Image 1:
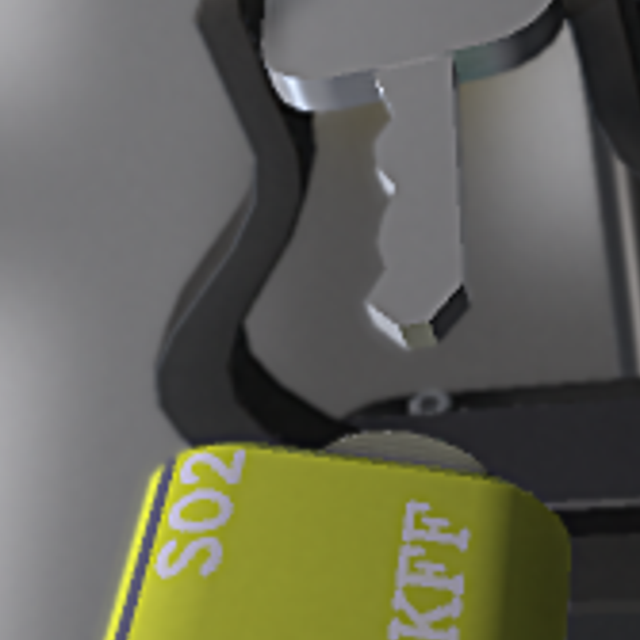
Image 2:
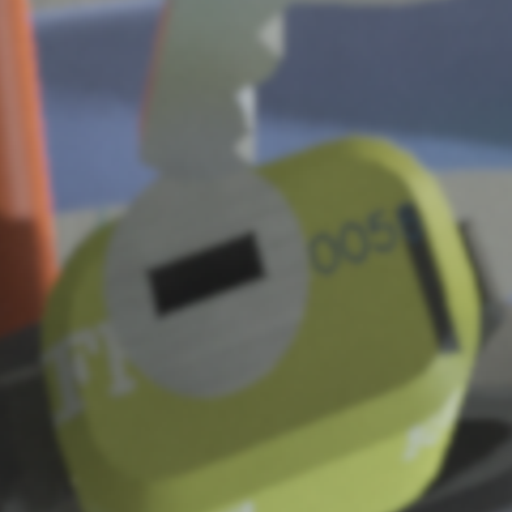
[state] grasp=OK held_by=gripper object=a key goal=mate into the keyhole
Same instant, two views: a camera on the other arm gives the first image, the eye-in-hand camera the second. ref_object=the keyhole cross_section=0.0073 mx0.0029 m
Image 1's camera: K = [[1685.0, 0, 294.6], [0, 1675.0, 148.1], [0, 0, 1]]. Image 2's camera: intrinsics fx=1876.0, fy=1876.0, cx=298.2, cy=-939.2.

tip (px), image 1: [418, 336]
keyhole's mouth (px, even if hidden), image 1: [402, 497]
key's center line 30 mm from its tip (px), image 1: [412, 62]
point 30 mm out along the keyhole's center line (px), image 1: [447, 187]
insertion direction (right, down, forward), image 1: [-0.16, 0.65, -0.74]
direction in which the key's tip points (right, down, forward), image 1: [-0.04, 0.66, -0.75]
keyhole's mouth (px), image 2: [206, 274]
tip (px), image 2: [191, 158]
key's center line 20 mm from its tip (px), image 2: [227, 26]
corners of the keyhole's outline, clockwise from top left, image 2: [144, 270], [254, 229], [268, 277], [156, 320]
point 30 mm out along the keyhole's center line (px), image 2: [196, 118]
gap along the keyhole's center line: 10.8 mm
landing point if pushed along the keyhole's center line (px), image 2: [195, 211]
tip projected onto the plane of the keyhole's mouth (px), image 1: [399, 461]

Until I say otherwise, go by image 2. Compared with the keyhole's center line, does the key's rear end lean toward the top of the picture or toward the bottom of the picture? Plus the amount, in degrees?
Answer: up, 2°

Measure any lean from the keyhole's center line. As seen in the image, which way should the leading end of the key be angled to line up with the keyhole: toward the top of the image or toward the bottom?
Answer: top

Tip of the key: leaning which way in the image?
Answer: Left

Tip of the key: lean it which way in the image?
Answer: Right

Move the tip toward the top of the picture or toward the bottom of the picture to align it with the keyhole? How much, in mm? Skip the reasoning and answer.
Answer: down, 3.5 mm

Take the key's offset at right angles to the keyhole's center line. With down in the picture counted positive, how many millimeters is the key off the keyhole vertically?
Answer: -3.5 mm

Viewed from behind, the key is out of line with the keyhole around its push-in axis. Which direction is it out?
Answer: Clockwise

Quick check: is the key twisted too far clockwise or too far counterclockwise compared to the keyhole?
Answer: clockwise

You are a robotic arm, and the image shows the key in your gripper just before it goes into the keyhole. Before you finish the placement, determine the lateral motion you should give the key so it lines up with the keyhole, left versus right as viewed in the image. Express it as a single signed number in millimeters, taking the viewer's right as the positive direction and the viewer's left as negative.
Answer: +0.8 mm
